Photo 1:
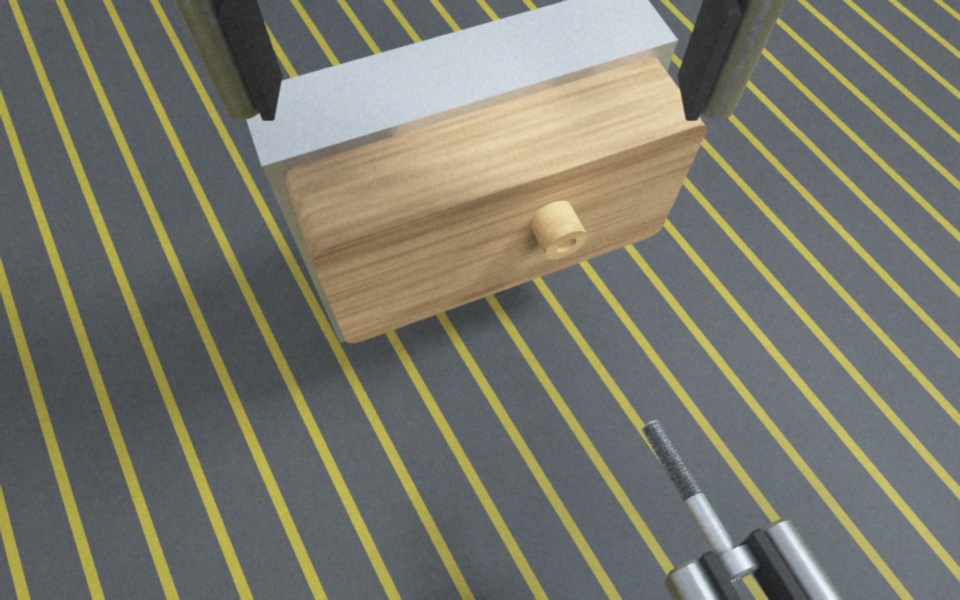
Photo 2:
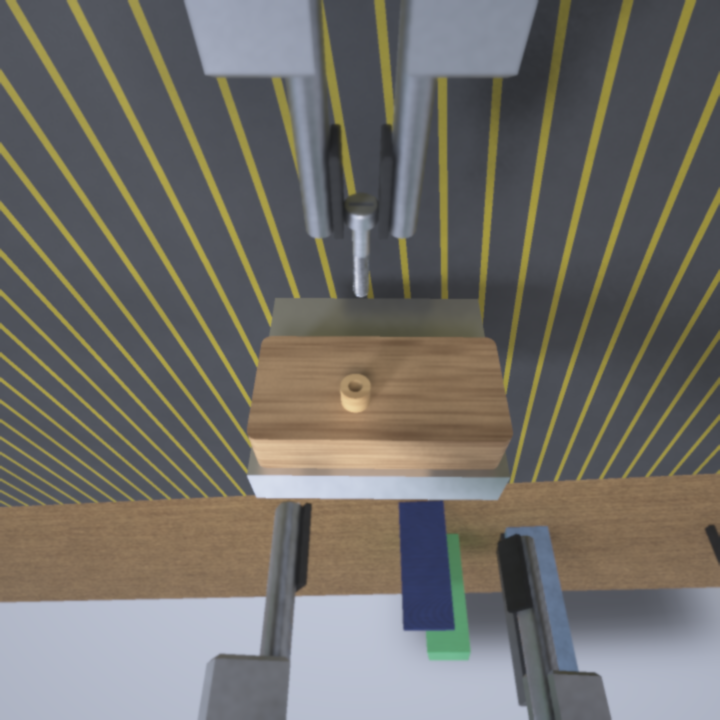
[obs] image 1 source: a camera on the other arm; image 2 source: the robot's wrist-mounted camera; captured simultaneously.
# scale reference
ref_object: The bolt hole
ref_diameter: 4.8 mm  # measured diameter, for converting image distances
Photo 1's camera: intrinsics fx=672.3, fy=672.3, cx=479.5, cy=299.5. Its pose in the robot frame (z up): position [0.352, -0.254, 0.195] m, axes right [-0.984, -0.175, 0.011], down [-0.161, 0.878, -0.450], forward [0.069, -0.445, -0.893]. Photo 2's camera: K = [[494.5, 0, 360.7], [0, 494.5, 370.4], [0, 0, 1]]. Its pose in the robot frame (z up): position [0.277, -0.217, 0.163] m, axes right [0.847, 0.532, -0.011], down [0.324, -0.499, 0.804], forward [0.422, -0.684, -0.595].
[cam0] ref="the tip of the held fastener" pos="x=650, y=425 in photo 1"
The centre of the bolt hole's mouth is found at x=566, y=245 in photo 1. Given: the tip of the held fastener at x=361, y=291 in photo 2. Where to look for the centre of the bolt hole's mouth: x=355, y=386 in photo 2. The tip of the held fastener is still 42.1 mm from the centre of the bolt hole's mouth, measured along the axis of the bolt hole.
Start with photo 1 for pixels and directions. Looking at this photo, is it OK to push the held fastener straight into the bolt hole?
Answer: Not yet. Tilt the held fastener's rear end 3° left and 8° farther from the camera, pivoting on its tip. Shift the held fastener 2.4 mm right and 0.6 mm closer to the camera. Then push it straight in.
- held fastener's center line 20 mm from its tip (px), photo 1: x=707, y=521
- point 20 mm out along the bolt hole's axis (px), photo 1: x=608, y=322
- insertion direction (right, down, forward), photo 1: [-0.38, -0.83, 0.41]
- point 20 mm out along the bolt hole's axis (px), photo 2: x=354, y=347
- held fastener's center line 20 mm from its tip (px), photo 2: x=361, y=237
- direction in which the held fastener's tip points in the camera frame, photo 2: [0.00, 0.46, 0.89]
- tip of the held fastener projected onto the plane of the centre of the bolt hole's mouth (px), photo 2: x=361, y=382
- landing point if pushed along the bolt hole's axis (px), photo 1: x=557, y=251
